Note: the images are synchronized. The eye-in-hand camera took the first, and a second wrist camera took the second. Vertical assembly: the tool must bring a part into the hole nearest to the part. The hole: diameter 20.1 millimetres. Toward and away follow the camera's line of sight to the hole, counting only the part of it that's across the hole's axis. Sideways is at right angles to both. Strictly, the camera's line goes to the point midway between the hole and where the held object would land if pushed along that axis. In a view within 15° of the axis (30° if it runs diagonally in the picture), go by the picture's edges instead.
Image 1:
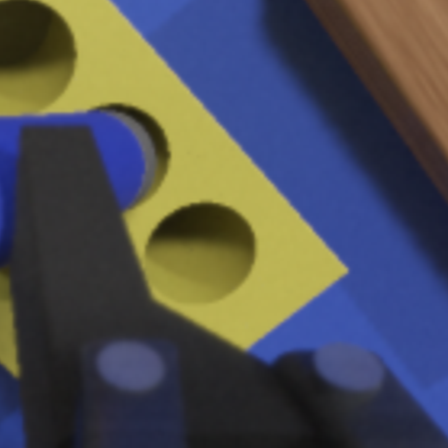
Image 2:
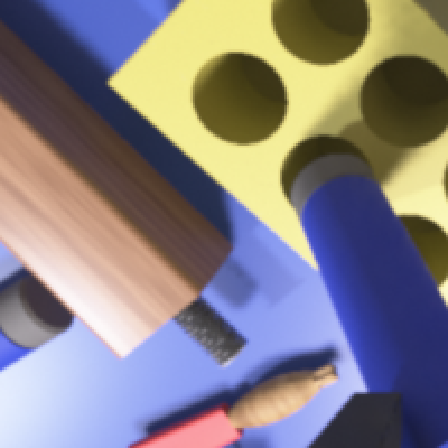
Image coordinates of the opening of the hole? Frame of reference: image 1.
(111, 160)
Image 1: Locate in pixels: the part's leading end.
(104, 163)
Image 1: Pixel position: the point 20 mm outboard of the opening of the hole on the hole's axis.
(132, 200)
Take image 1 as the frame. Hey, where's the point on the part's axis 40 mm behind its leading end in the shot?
(31, 181)
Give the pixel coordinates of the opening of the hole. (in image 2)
(327, 179)
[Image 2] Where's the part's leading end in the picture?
(332, 188)
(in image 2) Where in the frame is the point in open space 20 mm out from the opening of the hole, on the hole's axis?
(307, 213)
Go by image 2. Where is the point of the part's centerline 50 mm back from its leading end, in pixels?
(408, 345)
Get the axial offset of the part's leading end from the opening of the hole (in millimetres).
4 mm
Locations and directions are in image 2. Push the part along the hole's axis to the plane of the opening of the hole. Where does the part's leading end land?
(336, 182)
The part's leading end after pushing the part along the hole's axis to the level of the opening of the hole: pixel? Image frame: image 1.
(100, 156)
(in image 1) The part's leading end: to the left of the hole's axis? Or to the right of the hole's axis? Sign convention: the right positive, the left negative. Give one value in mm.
-1
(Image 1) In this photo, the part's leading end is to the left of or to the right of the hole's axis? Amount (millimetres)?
left, 1 mm
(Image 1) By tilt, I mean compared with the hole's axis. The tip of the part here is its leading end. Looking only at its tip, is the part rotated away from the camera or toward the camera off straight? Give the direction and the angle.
Away from the camera, 24°
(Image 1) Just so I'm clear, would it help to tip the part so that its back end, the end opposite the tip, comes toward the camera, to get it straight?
No
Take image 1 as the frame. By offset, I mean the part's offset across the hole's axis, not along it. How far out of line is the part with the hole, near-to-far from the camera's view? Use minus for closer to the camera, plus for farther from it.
-2 mm
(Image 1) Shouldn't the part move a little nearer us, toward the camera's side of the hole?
No
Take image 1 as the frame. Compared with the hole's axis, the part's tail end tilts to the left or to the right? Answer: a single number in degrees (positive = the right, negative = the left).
-14
